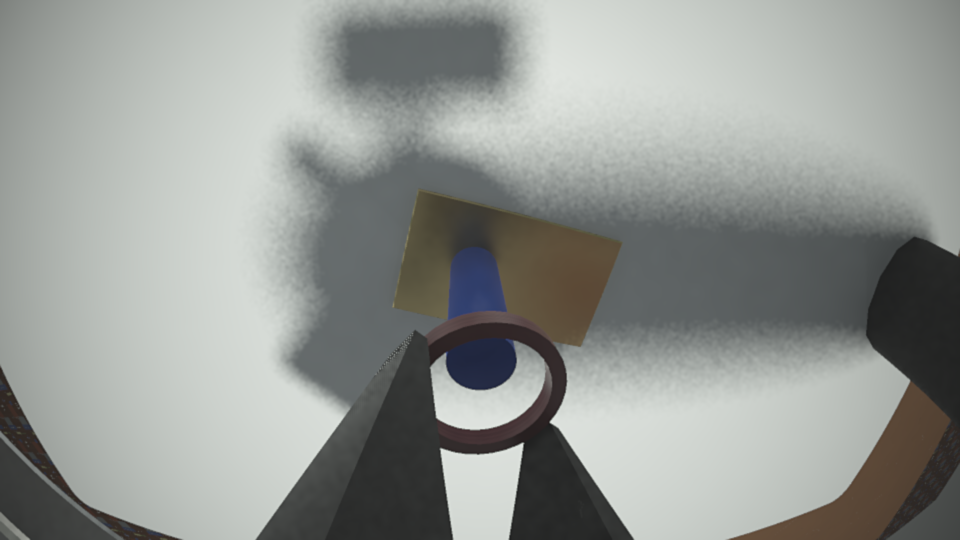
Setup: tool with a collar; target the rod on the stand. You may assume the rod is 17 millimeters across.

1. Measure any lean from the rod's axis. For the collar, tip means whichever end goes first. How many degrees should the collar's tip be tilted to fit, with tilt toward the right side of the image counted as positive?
6°
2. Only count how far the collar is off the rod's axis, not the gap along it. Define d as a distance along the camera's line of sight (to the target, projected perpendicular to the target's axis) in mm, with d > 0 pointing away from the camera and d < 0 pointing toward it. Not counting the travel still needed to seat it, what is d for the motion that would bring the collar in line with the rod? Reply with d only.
2.9
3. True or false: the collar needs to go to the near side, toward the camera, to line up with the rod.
False
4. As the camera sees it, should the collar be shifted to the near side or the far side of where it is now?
the far side
